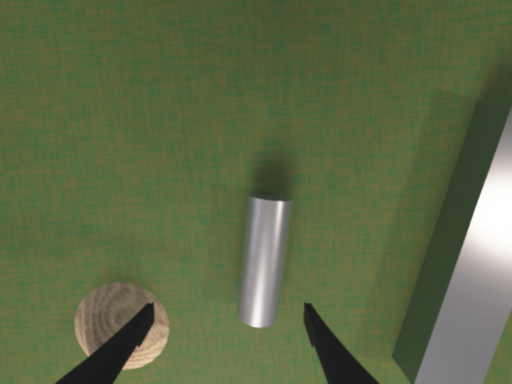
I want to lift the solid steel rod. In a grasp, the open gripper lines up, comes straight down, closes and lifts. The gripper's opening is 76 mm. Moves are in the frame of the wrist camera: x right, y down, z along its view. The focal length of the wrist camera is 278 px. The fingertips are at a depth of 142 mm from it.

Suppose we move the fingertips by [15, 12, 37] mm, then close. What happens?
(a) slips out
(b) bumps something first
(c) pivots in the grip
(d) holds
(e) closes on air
a
